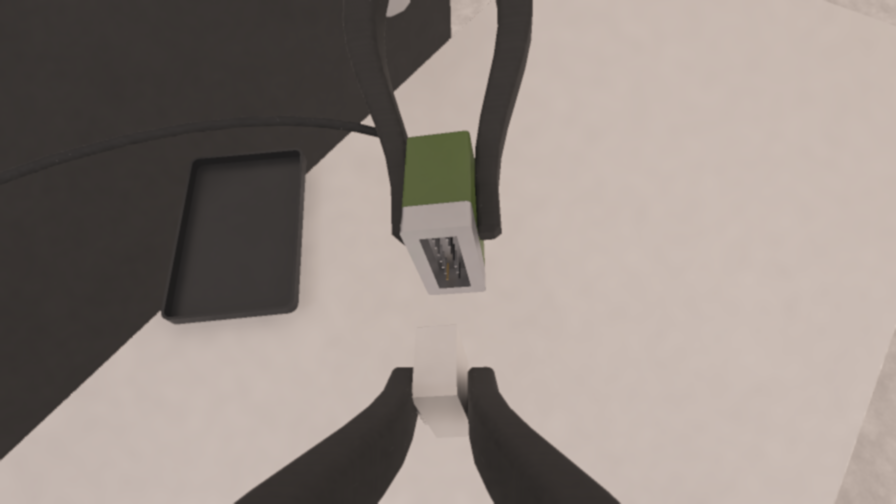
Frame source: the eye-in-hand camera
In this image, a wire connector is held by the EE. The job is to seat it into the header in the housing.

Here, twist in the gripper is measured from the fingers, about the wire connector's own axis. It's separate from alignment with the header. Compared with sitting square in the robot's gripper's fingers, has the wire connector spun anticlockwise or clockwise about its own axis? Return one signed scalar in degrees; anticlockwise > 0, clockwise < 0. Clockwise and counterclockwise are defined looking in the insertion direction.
+8
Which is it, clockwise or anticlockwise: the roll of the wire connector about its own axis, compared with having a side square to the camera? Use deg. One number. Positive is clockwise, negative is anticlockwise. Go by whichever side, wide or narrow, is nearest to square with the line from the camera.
-10
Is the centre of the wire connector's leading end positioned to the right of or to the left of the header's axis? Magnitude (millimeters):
Right, 0.1 mm
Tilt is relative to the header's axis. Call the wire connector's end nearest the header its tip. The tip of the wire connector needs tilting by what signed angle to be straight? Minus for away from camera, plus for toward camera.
+6°
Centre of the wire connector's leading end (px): (446, 351)
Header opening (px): (447, 264)
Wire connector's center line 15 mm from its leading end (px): (445, 402)
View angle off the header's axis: 61°
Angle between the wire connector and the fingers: 50°
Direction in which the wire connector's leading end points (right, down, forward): [0.01, -0.80, 0.60]
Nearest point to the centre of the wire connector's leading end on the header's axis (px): (446, 351)
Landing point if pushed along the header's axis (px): (447, 264)
